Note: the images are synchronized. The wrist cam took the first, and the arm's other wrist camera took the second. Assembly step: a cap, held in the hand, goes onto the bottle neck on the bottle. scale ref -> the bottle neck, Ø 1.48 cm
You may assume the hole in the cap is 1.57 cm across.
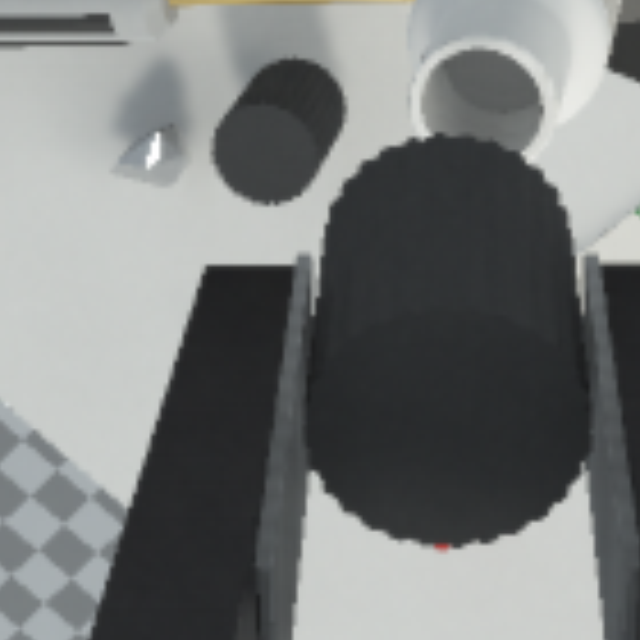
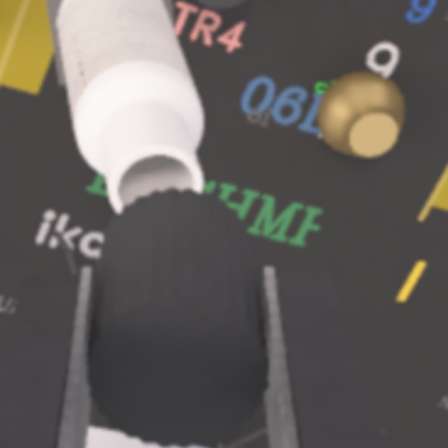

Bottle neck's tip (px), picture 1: (481, 107)
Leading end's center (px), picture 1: (447, 243)
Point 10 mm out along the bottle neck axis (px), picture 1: (466, 145)
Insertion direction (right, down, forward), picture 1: [0.15, -0.32, 0.93]
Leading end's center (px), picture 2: (177, 257)
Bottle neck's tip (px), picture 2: (156, 187)
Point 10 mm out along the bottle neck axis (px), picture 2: (165, 223)
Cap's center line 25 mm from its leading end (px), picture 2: (177, 364)
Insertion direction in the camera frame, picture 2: [-0.16, -0.49, 0.86]
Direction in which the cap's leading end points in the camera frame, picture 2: [-0.01, -0.41, 0.91]
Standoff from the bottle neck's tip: 2.38 cm
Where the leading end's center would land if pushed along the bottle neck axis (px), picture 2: (153, 167)
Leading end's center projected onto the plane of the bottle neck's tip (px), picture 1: (485, 142)
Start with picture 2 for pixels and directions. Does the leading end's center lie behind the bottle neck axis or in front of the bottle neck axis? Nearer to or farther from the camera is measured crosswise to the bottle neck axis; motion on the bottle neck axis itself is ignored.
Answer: In front
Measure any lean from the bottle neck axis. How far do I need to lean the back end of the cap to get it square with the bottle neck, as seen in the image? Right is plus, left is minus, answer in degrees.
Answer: 8°
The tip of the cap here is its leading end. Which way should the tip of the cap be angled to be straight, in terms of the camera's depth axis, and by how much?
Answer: Toward the camera, 7°
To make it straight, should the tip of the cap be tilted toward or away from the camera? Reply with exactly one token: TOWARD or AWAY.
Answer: TOWARD
